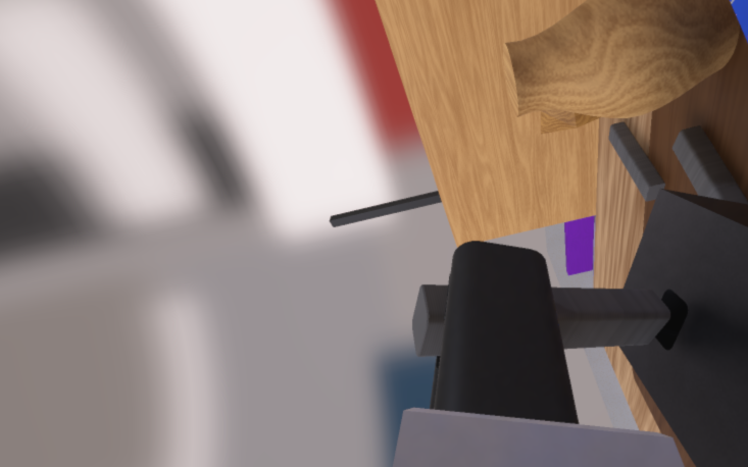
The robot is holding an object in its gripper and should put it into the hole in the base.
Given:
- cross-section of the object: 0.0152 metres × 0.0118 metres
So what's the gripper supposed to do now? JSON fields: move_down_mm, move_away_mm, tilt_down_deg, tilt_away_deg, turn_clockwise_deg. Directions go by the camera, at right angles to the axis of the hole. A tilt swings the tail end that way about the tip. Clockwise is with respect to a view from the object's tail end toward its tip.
{"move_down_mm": -0.1, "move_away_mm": -0.1, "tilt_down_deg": -6, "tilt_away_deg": 14, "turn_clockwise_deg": -15}
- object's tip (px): [648, 316]
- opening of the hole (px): [668, 319]
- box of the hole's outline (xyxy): [648, 285, 691, 354]
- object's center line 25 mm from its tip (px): [581, 318]
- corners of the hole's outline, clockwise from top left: [667, 285], [691, 307], [669, 354], [648, 329]
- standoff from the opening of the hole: 7 mm
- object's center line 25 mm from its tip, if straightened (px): [571, 306]
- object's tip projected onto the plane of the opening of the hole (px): [668, 319]
